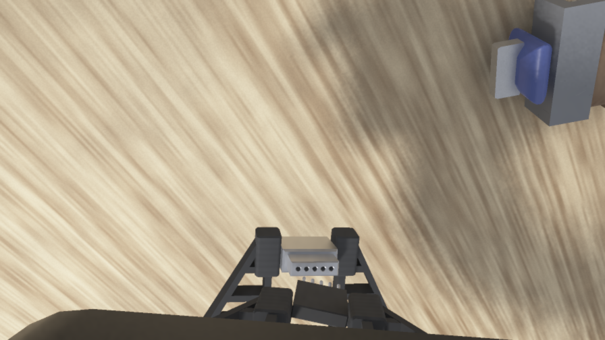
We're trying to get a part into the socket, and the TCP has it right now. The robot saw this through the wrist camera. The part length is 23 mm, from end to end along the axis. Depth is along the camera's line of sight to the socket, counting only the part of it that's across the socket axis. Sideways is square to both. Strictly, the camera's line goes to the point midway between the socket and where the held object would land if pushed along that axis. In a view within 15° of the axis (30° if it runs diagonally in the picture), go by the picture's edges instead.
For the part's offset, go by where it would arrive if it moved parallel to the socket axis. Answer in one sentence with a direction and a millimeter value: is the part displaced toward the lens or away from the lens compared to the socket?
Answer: It is displaced 2 mm away from the lens.
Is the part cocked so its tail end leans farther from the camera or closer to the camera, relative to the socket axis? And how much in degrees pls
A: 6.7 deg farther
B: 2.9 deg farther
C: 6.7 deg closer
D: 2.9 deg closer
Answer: C
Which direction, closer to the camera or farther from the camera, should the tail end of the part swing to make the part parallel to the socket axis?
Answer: Farther
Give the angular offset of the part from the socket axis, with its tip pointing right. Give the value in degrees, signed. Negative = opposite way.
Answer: 11.5
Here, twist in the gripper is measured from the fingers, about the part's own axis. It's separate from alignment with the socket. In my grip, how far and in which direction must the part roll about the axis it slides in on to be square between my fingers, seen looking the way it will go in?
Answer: 8.3° counterclockwise
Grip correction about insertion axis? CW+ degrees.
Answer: -8.3°
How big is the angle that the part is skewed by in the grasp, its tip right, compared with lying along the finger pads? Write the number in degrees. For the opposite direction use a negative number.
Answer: 0.0
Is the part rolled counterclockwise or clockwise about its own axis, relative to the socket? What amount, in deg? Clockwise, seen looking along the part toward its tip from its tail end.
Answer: Clockwise, 8.3 deg
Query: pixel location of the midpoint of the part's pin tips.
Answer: (321, 281)
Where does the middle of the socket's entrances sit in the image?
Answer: (315, 269)
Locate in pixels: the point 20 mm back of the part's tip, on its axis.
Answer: (319, 310)
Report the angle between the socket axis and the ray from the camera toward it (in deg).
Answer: 22.1 deg
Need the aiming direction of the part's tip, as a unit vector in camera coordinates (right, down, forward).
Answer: [0.06, -0.12, 0.99]
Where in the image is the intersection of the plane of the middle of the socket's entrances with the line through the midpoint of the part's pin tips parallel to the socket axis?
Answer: (317, 274)
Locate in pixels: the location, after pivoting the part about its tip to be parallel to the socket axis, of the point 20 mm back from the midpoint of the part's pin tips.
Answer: (338, 310)
